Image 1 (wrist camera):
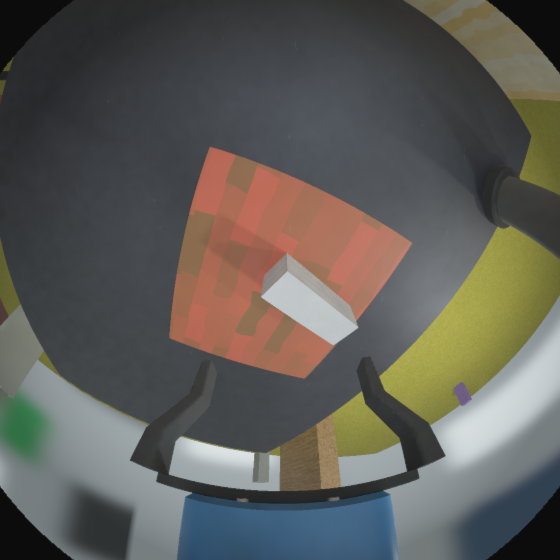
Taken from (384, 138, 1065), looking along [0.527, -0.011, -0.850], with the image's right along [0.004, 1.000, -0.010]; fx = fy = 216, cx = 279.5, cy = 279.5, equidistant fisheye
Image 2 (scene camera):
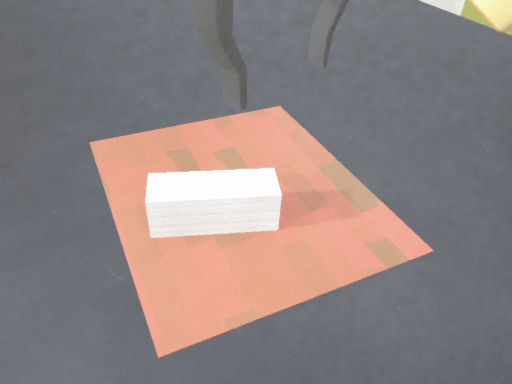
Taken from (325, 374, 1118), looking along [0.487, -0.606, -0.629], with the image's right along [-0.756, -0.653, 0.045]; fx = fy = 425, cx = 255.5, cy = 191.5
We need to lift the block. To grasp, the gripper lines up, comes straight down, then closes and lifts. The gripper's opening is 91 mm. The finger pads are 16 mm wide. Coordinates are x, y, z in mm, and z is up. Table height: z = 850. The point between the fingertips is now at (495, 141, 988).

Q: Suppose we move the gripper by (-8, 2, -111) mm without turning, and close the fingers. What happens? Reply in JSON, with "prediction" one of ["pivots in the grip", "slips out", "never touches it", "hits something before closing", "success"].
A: {"prediction": "slips out"}

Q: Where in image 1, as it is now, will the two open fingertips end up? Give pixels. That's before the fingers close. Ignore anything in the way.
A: (241, 270) and (332, 268)

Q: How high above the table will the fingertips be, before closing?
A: 27 mm
